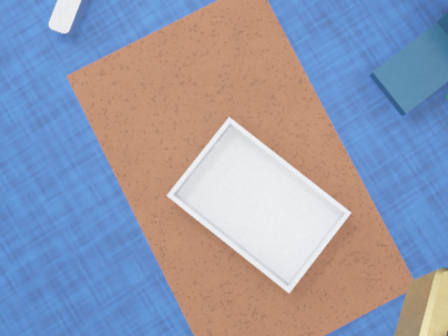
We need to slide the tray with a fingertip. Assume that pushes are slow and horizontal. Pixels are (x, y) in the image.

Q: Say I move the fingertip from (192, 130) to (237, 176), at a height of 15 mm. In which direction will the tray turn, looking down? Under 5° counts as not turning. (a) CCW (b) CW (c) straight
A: c
